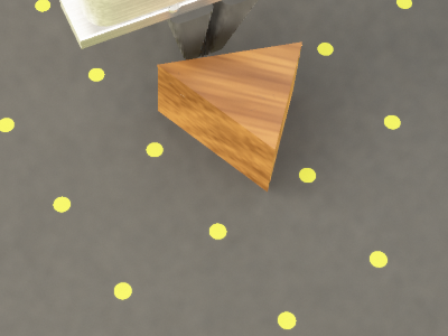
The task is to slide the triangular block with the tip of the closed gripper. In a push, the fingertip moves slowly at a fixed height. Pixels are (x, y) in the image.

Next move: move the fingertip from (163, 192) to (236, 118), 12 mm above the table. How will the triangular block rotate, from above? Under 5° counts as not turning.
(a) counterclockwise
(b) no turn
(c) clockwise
b
